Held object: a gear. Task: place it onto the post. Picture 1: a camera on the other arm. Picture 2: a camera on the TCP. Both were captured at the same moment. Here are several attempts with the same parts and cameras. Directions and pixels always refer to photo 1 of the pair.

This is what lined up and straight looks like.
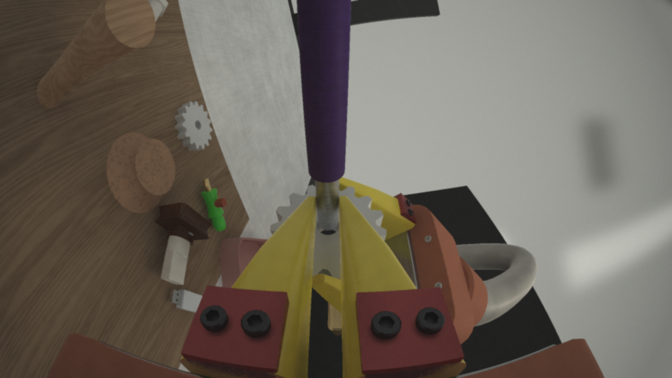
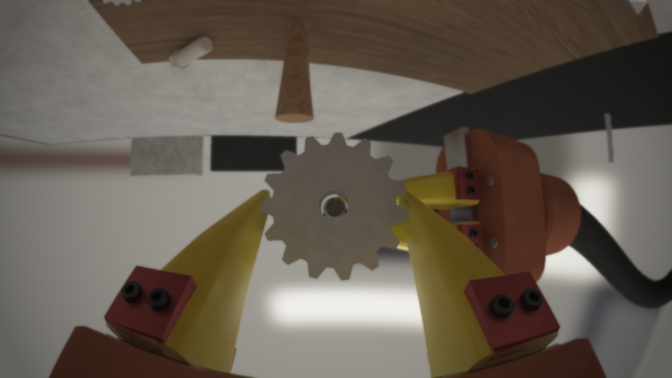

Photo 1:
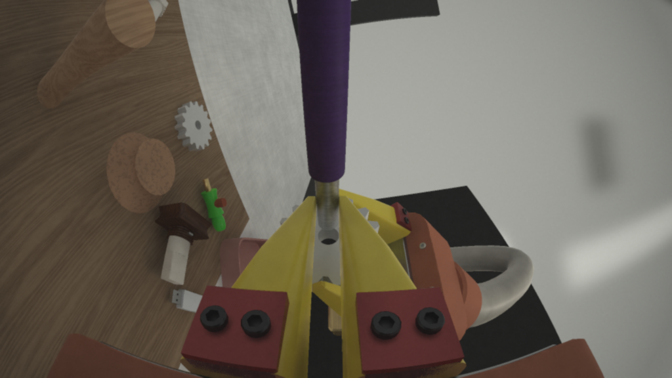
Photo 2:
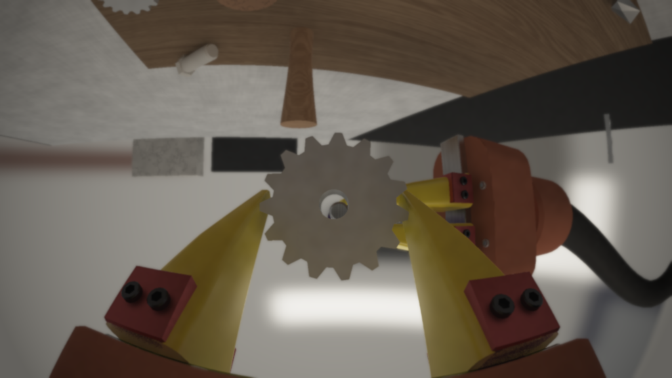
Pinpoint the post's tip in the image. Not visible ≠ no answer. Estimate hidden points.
(328, 223)

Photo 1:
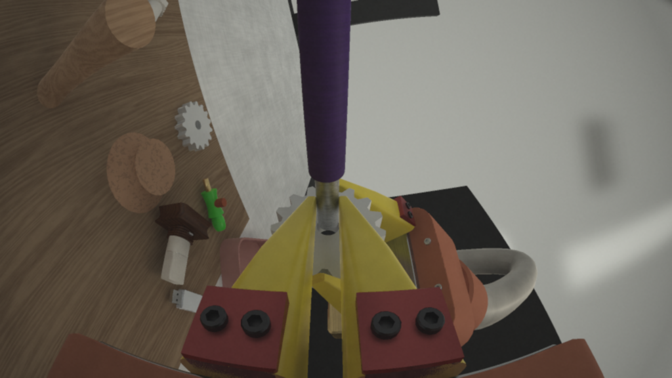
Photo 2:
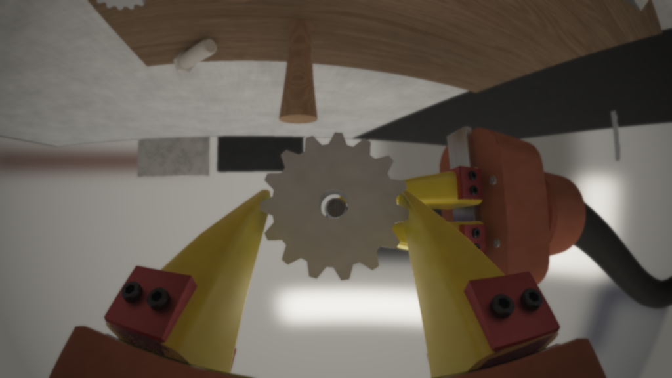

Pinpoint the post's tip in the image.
(328, 223)
